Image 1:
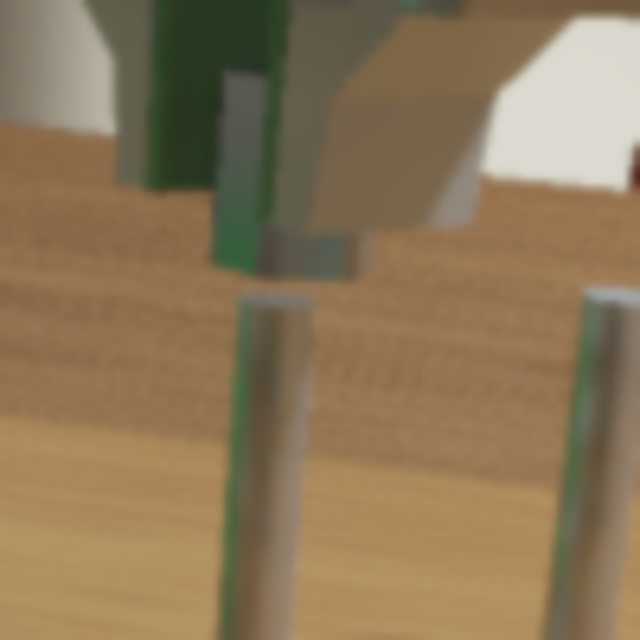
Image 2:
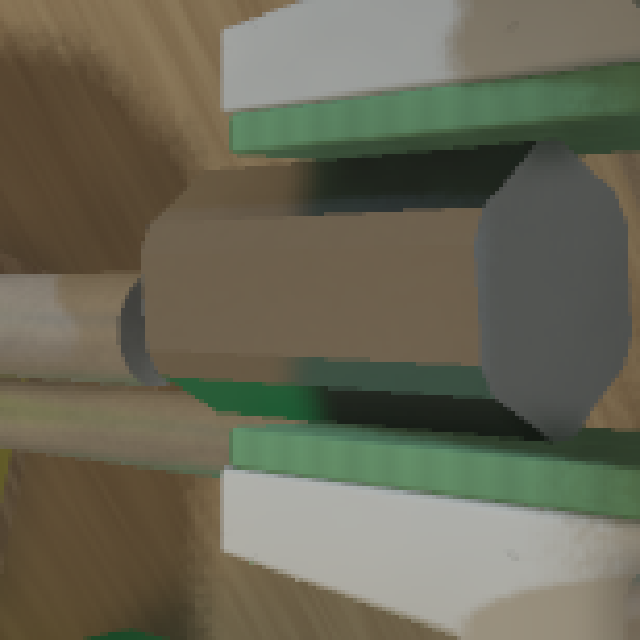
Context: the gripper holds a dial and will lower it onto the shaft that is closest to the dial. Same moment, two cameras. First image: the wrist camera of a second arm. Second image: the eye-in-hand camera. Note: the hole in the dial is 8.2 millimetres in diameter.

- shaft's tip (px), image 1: (277, 298)
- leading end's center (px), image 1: (291, 268)
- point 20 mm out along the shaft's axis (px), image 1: (292, 93)
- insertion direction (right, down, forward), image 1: [-0.05, 0.94, 0.33]
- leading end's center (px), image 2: (215, 290)
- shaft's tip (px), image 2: (157, 330)
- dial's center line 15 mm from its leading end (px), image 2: (477, 290)
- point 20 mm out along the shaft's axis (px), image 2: (499, 340)
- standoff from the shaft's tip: 4 mm
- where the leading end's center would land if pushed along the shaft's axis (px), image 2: (164, 290)
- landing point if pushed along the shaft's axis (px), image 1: (288, 304)

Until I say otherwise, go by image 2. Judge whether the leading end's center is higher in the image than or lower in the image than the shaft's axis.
higher

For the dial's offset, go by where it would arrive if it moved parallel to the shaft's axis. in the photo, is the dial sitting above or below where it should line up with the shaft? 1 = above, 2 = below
1

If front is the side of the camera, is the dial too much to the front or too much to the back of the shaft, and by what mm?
Too much to the back, 1 mm.

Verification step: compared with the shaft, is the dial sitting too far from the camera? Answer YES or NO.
YES
